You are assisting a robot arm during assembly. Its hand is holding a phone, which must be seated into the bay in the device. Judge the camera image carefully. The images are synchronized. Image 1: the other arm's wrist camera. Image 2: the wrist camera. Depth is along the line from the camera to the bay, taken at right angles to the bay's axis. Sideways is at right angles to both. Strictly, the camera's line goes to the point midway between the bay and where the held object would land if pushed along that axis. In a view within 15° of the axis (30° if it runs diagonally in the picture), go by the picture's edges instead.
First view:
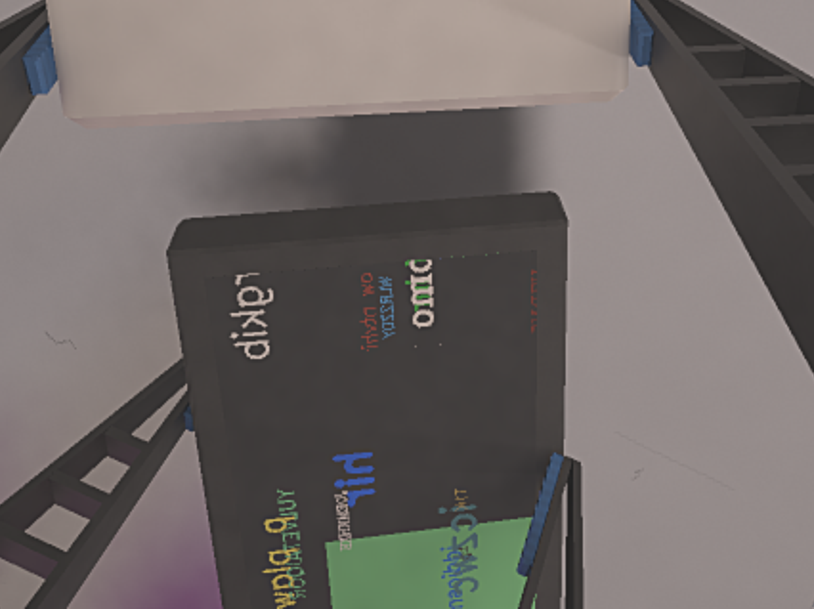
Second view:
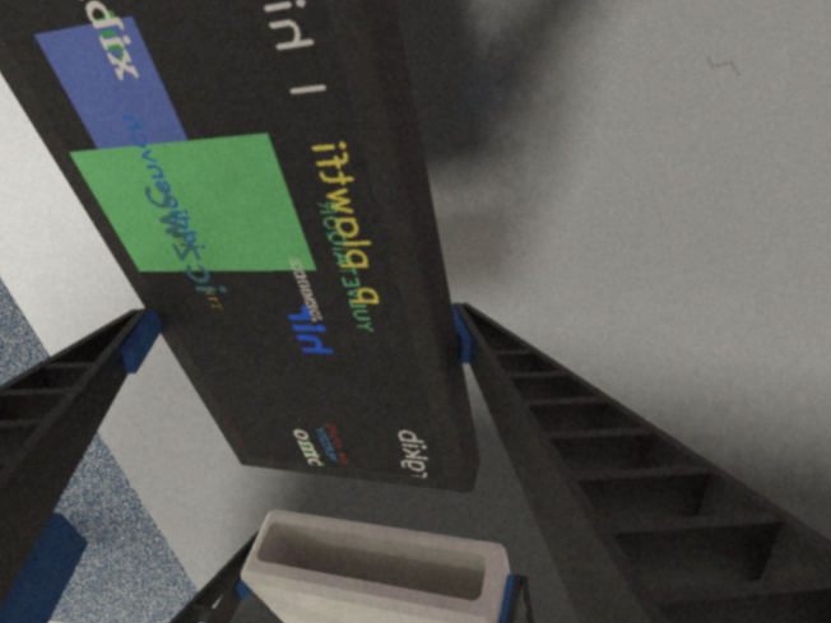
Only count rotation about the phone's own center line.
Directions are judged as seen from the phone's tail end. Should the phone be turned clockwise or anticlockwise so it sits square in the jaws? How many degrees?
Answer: 22.9° anticlockwise

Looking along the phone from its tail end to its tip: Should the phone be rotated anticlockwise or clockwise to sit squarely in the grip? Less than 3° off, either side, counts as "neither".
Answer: Anticlockwise

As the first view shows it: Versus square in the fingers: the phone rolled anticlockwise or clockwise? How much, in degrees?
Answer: 22.9° anticlockwise
